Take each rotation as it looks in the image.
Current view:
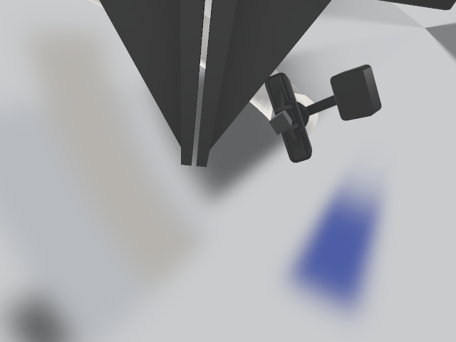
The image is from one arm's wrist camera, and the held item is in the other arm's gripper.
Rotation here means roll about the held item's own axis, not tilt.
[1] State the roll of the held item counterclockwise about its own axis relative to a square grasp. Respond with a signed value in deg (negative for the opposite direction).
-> 15
